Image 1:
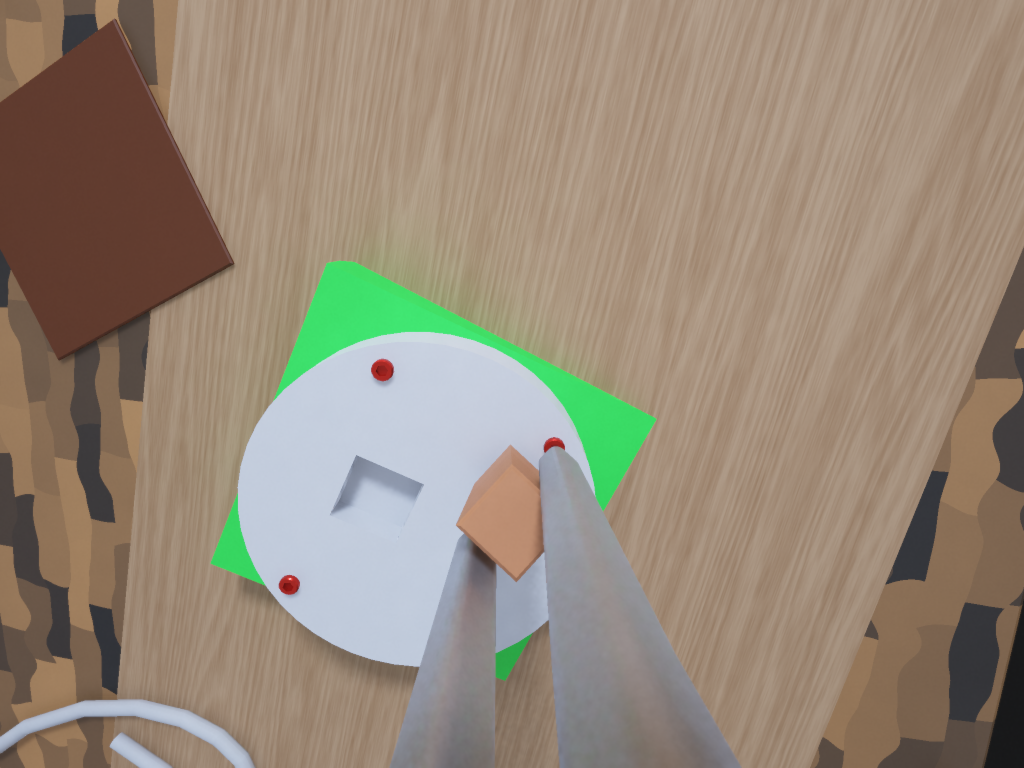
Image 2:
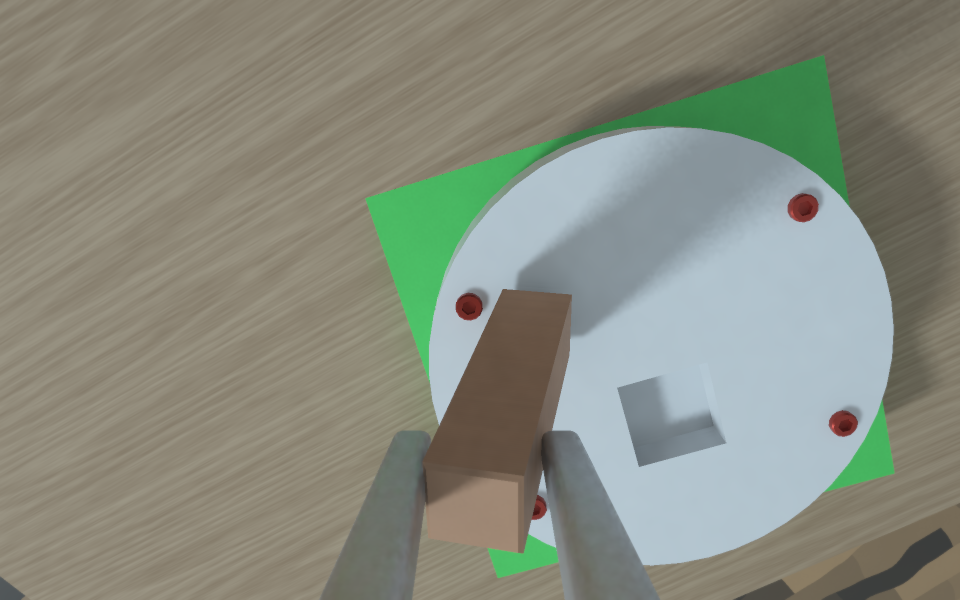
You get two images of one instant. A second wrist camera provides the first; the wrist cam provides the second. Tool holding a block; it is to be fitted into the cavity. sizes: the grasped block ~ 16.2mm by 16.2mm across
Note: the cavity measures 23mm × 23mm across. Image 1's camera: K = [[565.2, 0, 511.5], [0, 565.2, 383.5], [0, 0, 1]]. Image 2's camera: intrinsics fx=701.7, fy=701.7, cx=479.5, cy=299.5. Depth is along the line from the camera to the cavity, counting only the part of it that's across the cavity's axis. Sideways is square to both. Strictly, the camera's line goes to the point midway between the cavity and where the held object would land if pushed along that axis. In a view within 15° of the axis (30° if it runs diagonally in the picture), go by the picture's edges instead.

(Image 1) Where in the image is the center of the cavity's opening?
(376, 500)
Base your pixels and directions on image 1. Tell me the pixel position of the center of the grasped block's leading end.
(511, 481)
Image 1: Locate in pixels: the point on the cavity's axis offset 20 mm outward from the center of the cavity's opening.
(360, 532)
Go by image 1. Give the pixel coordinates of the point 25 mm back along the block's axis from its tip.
(512, 493)
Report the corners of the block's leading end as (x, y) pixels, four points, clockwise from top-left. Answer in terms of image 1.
(510, 447), (545, 480), (513, 515), (478, 482)
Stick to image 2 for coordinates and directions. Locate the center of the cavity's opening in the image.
(672, 415)
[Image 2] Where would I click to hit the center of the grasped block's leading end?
(537, 320)
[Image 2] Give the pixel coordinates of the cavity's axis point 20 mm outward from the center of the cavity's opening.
(695, 453)
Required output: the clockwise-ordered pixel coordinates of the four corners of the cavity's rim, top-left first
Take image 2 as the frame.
(617, 387), (707, 362), (726, 443), (638, 467)
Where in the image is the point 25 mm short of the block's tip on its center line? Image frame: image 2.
(517, 377)
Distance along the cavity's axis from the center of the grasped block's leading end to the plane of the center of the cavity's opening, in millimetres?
3 mm
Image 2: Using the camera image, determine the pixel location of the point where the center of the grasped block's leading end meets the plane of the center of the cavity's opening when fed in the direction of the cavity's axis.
(536, 316)
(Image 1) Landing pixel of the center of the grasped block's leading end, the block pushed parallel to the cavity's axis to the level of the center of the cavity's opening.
(511, 476)
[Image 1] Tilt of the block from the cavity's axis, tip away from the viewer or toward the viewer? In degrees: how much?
17 degrees away
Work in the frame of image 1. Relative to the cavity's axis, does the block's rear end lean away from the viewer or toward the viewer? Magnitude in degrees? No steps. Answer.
17 degrees toward
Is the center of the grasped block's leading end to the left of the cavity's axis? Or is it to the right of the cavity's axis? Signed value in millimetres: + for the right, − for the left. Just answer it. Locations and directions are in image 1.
+39
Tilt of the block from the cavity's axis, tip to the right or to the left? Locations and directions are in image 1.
right
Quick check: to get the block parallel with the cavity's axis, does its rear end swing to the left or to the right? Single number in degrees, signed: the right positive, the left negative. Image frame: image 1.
+4
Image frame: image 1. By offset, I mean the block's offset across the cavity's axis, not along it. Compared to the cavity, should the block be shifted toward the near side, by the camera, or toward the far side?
Toward the far side, 19 mm.
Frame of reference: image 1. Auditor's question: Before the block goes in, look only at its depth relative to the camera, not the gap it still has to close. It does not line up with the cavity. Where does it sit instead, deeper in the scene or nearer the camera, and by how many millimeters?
Nearer the camera, 19 mm
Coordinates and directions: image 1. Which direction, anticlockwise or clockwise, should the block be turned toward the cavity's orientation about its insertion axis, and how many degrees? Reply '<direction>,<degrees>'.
anticlockwise,17
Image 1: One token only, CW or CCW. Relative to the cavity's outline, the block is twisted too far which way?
CW
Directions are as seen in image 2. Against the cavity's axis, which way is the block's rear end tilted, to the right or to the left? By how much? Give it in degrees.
17 degrees left
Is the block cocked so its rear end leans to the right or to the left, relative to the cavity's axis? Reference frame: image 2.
left
